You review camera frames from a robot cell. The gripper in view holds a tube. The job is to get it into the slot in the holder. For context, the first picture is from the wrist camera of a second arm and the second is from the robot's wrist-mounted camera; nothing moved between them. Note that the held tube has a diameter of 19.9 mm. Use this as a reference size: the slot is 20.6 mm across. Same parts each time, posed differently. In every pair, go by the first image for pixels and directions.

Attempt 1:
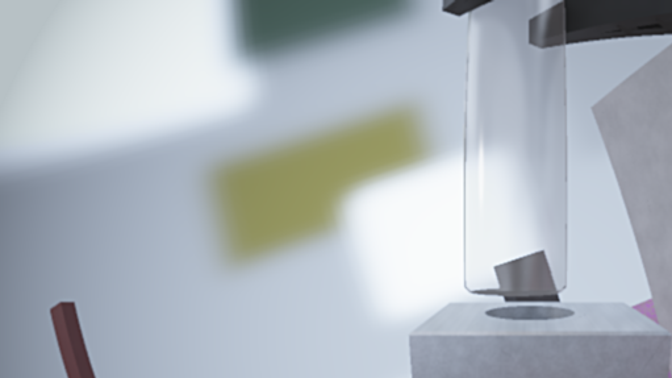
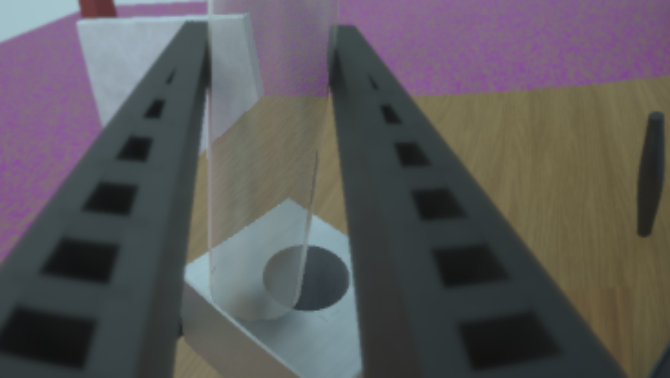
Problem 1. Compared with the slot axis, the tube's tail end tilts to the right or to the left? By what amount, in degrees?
0.1 degrees right
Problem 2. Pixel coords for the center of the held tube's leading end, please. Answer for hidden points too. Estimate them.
x=515, y=291
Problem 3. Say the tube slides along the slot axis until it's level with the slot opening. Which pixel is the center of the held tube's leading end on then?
x=515, y=324
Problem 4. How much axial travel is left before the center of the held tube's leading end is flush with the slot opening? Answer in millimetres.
6 mm

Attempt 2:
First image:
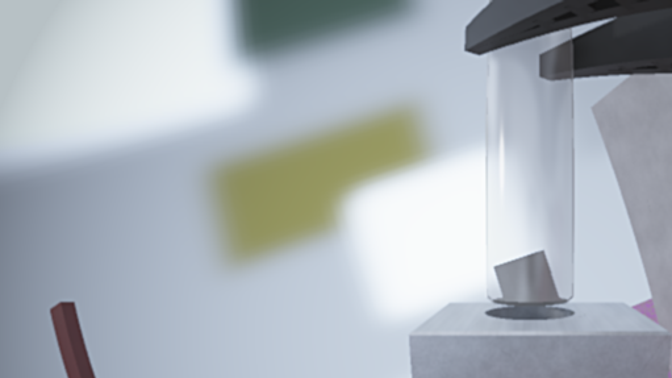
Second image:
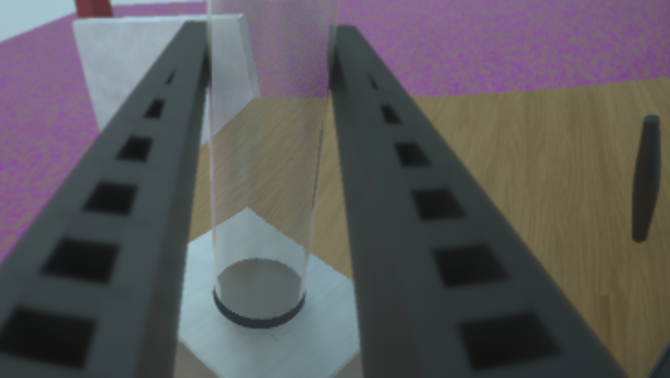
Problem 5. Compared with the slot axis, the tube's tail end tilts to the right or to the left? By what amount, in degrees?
0.0 degrees
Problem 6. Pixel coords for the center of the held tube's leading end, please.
x=529, y=300
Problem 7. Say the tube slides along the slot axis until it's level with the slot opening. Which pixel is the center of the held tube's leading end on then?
x=529, y=312
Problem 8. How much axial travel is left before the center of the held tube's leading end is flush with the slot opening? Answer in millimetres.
3 mm
